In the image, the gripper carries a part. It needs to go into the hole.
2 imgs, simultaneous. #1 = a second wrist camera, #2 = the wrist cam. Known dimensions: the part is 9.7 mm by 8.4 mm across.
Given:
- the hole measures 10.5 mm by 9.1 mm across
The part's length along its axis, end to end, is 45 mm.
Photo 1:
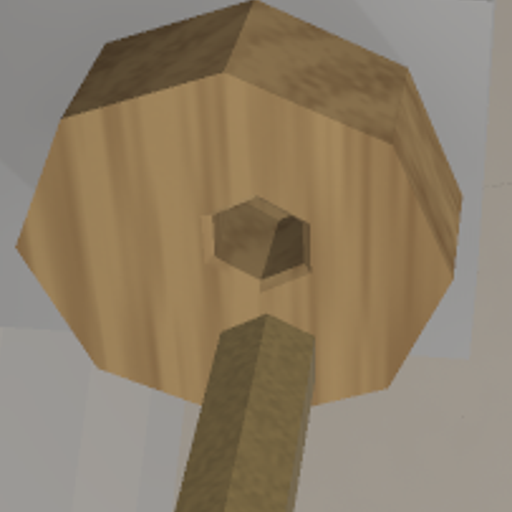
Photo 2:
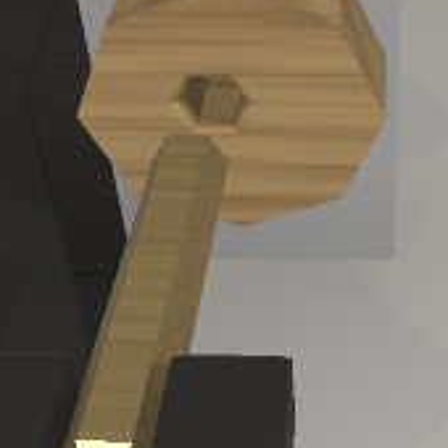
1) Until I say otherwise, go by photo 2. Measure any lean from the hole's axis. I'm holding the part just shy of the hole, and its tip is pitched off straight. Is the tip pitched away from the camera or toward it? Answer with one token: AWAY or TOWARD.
AWAY

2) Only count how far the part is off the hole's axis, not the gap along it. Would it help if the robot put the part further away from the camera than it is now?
Yes

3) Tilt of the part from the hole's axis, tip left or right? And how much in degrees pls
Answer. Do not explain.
1° right

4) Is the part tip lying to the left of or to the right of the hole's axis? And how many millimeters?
1.1 mm left

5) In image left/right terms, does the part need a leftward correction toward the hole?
No
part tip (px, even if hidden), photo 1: (269,350)
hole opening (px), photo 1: (256,244)
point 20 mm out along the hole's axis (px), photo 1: (214,378)
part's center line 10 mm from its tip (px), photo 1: (253,427)
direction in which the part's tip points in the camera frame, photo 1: [-0.04, -0.59, 0.81]
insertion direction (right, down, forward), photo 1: [0.00, -0.59, 0.81]
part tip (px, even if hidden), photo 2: (191,157)
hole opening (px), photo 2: (212,105)
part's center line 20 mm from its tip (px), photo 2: (161,274)
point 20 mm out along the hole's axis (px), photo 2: (189,205)
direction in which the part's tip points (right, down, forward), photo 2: [0.00, -0.55, 0.84]
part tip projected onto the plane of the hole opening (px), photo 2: (209,82)
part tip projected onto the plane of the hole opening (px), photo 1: (297,248)

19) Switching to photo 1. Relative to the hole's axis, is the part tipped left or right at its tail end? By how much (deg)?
2° right

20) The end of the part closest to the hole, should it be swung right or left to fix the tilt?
It should be swung right.
